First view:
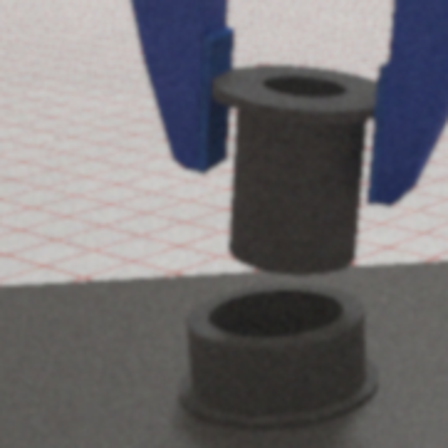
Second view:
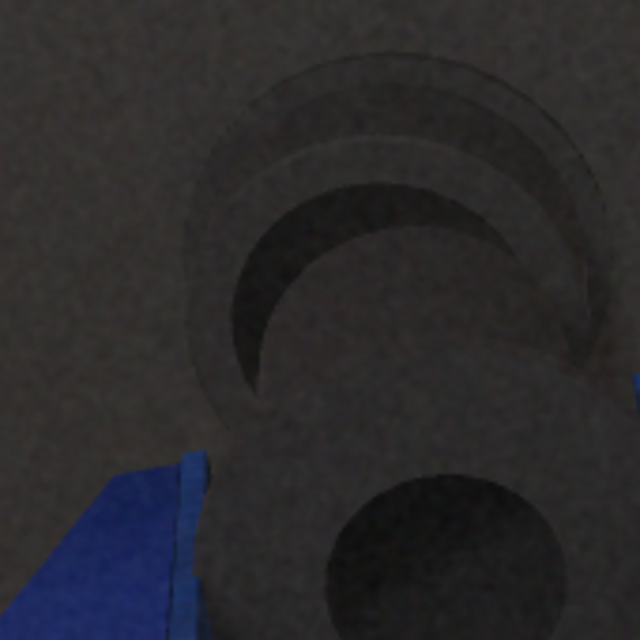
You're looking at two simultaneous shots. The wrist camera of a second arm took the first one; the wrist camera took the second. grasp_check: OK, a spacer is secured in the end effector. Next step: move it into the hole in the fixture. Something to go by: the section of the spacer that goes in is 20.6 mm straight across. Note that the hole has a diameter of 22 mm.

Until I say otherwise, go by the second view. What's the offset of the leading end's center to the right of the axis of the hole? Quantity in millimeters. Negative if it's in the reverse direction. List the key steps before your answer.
Leading end at (413, 371), hole at (384, 328)
Gap along the axis ≈ 10.4 mm
Pushed straight in, it lands at (421, 308)
Its miss has a component of 33.9 px to the right
Scale that way ≈ 14.12 px/mm
Offset = 33.9 / 14.12 = 2.4 mm
Final answer: 2.4
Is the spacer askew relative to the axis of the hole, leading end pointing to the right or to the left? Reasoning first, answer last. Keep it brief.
Leading end at (413, 371)
20 mm back along its center line: (435, 515)
If it were straight, that would be at (393, 518)
The difference has a component of 40.5 px to the right
At about 17.3 px/mm, that's 40.5 / 17.3 = 2.3 mm
Its back end leans asin(2.3 / 20) = 7° that way, so its leading end points to the left
Final answer: left
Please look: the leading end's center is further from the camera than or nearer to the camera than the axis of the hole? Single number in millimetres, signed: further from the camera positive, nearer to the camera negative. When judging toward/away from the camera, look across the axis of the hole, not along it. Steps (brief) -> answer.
The second view: leading end at (413, 371), hole at (384, 328)
The first view: leading end at (292, 251), hole at (276, 312)
Let g be the gap along the axis, d the offset away from the second view's camera, and s the offset to the right in the second view
s ≈ 2.4 mm
In the second view it looks 2.5 mm out along the axis: 0.41 g + 0.91 d - 0.02 s = 2.5
In the first view it looks 9.7 mm out along the axis: 0.94 g - 0.27 d - 0.23 s = 9.7
Solving: g = 10.4 mm, d = -1.9 mm
Final answer: -1.9
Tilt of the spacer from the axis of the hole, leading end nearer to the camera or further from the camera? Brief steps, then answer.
Leading end at (413, 371)
20 mm back along its center line: (435, 515)
If it were straight, that would be at (393, 518)
The difference has a component of 9.1 px nearer to the camera
At about 15.45 px/mm, that's 9.1 / 15.45 = 0.6 mm
Its back end leans asin(0.6 / 20) = 2° that way, so its leading end points further from the camera
Final answer: further
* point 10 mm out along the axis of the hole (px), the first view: (273, 255)
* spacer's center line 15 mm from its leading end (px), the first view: (299, 164)
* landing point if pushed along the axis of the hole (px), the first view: (295, 311)
